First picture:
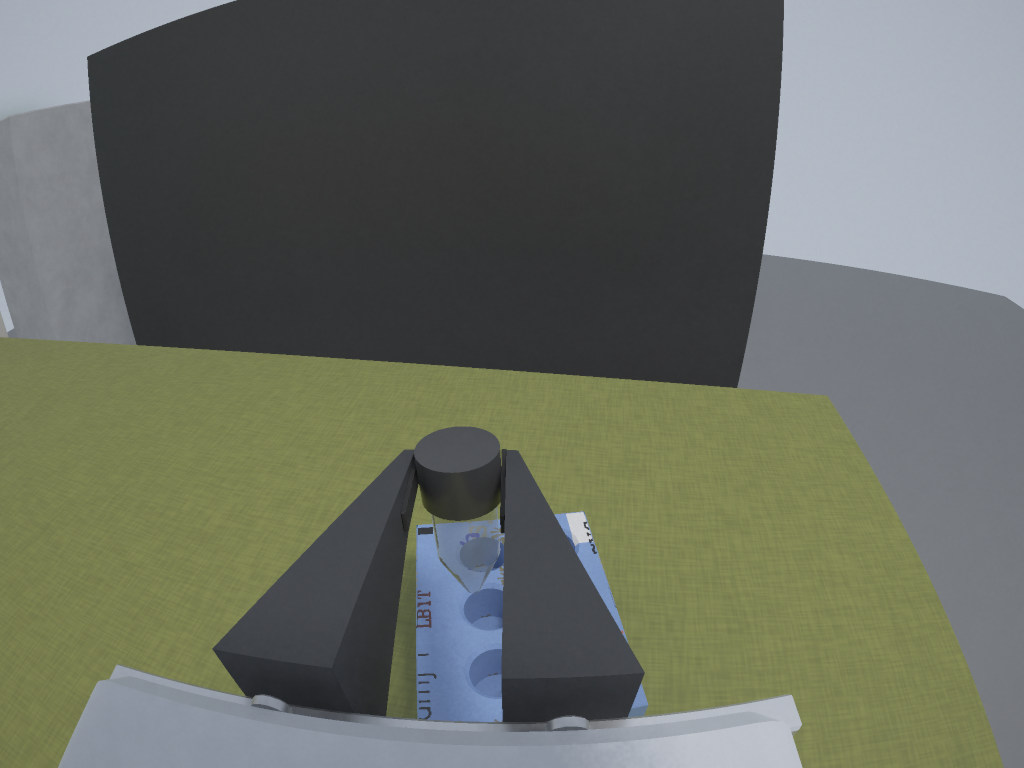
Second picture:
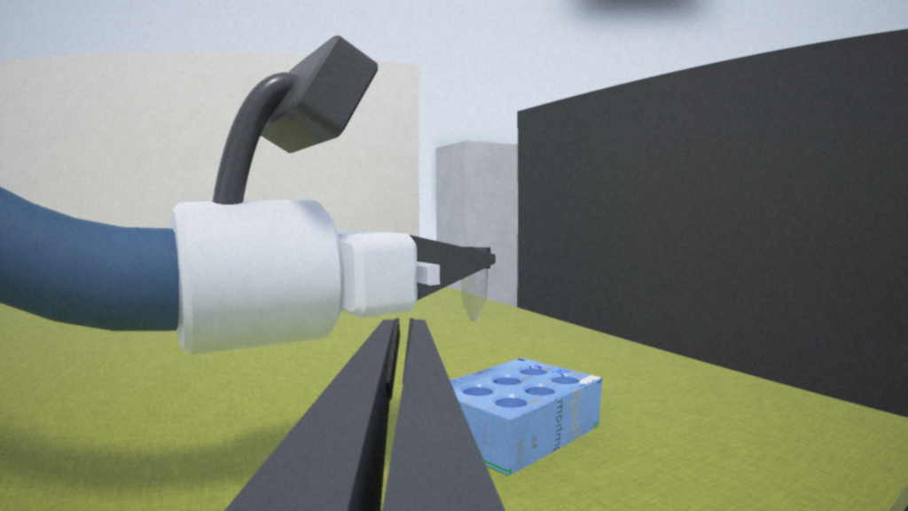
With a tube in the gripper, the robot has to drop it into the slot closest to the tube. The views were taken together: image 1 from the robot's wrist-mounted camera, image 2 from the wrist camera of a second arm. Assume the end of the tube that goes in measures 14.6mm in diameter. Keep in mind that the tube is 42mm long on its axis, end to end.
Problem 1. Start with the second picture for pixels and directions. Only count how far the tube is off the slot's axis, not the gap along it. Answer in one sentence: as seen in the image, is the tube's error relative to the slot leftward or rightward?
Its error is leftward.
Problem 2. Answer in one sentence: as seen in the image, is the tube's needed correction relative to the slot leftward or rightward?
Its needed correction is rightward.
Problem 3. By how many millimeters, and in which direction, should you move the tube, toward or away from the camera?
4 mm toward the camera
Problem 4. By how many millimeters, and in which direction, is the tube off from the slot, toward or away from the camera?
4 mm away from the camera
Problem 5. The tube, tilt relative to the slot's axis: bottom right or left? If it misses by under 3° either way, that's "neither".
neither
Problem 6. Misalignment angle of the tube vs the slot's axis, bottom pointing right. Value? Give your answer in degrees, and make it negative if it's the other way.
-1
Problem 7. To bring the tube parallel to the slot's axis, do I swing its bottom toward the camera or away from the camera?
Away
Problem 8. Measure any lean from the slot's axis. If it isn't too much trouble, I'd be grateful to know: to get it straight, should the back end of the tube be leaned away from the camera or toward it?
Toward
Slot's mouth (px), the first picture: [498, 670]
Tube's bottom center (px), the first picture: [473, 588]
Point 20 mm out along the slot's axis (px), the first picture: [496, 634]
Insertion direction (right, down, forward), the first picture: [0.00, 0.87, 0.49]
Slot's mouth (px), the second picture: [478, 389]
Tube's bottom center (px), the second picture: [473, 320]
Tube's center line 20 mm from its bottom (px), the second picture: [474, 285]
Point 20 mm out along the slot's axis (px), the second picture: [478, 356]
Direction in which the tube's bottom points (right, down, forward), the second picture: [-0.02, 1.00, 0.02]
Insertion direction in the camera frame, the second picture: [0.00, 1.00, 0.09]
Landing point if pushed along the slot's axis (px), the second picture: [473, 387]
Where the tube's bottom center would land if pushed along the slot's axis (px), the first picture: [480, 668]
